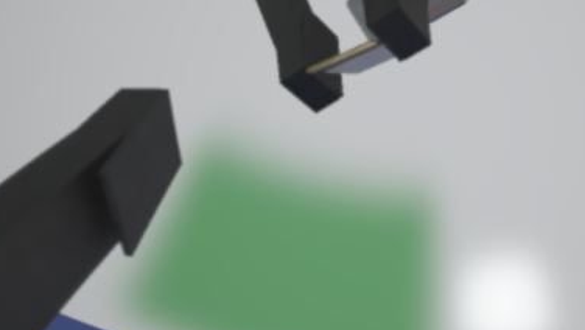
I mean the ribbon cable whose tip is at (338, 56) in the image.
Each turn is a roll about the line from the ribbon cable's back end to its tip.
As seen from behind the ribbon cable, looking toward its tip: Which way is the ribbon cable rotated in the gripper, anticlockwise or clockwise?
anticlockwise
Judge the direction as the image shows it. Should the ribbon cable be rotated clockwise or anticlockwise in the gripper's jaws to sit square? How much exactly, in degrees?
anticlockwise, 7 degrees
